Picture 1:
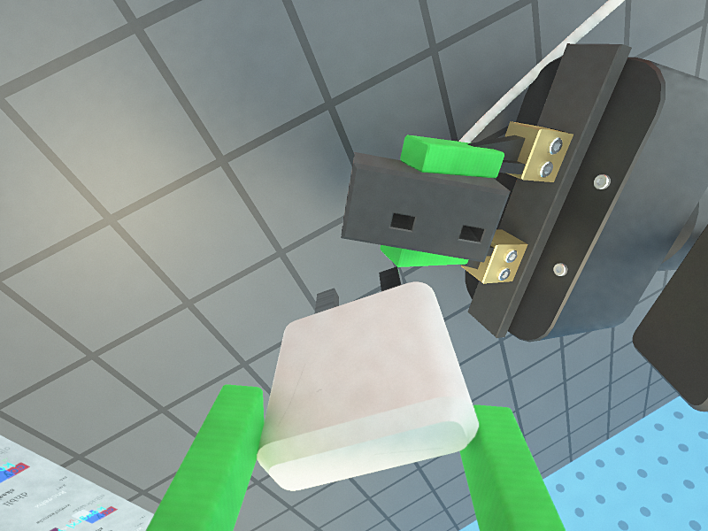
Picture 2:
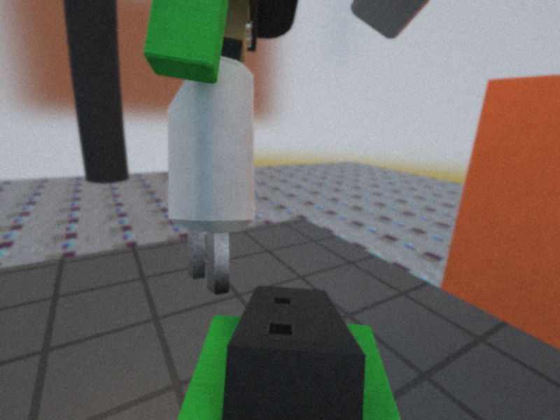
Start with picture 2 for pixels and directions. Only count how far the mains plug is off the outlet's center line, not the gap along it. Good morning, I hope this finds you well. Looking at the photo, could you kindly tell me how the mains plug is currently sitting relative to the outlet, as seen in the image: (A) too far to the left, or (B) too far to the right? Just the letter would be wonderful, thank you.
A
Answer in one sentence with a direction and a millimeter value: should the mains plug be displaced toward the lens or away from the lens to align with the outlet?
It should be displaced 23.7 mm toward the lens.
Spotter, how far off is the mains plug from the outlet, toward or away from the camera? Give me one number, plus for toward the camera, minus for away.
-23.7 mm
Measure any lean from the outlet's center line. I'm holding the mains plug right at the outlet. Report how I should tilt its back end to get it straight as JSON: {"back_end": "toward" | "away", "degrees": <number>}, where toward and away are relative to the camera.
{"back_end": "away", "degrees": 2.0}
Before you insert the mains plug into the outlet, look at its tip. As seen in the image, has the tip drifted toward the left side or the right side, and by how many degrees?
The right side, 4.3 degrees
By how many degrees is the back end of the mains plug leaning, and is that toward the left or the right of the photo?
4.3°, toward the left.
